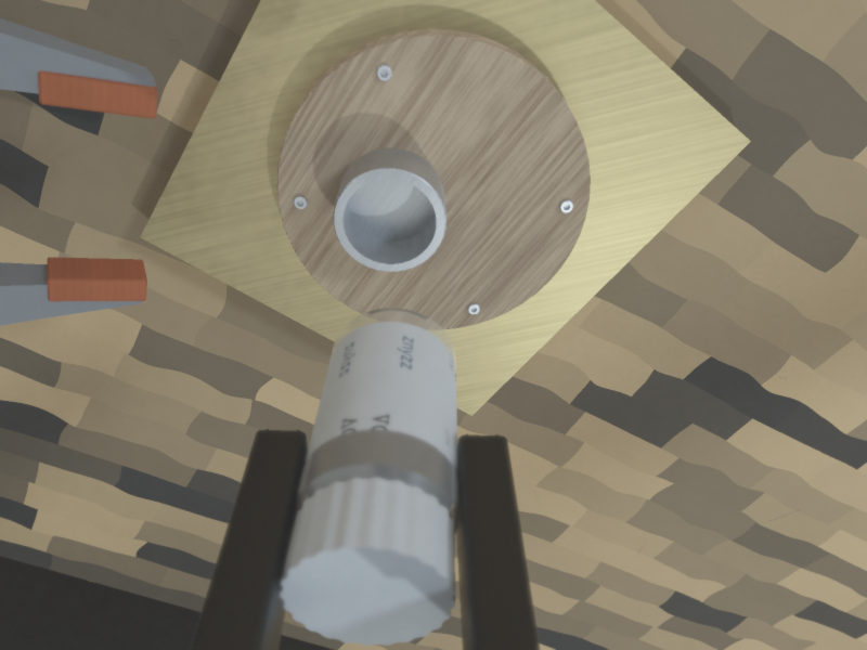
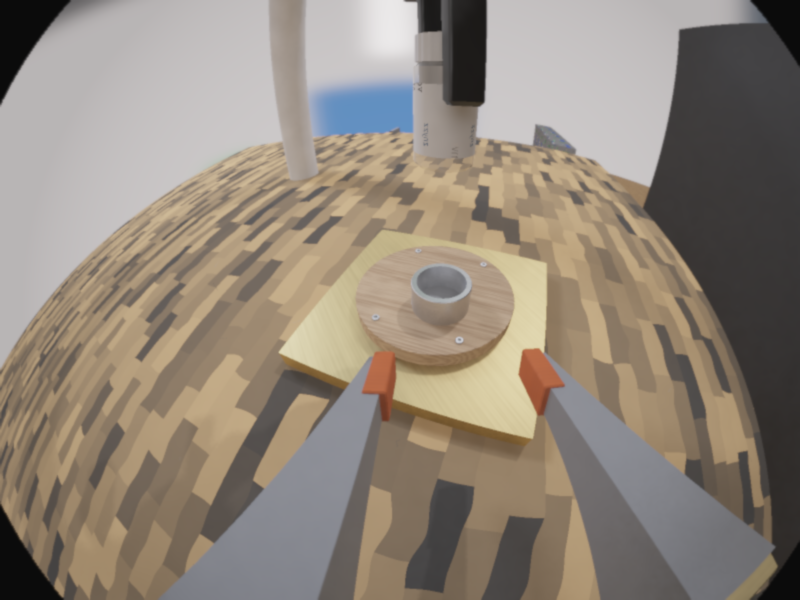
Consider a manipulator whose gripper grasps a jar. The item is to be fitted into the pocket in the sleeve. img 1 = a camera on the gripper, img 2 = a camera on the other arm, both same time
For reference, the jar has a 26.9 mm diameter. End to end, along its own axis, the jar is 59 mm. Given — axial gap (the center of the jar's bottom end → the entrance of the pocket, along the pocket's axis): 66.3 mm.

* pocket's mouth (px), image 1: [389, 223]
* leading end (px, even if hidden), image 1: [394, 353]
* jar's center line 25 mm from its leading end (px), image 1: [386, 433]
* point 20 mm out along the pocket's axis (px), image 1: [386, 254]
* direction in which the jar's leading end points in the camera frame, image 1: [0.02, -0.58, 0.82]
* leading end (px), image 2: [443, 164]
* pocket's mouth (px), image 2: [441, 281]
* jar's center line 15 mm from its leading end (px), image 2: [444, 133]
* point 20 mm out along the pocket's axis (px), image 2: [443, 252]
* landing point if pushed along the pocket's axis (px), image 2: [439, 277]
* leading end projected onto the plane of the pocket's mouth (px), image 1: [402, 222]

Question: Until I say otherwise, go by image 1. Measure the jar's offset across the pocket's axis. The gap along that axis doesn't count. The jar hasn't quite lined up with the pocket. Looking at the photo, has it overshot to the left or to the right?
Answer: It has overshot to the right.

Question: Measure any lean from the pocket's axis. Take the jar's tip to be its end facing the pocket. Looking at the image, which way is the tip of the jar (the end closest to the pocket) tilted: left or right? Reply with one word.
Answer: right

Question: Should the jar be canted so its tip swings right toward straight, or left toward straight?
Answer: Left

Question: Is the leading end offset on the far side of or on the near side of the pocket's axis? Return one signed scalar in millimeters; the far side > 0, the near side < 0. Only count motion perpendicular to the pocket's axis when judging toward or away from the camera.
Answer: -0.5

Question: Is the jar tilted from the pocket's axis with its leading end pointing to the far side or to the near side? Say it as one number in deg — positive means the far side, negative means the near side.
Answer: -1

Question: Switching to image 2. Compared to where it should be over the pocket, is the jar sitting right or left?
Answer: left

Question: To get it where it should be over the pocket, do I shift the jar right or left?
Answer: right

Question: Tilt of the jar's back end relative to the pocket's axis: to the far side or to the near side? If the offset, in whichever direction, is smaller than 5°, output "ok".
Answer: ok

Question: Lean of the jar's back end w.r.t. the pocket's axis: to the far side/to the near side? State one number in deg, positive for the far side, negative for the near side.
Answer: -2
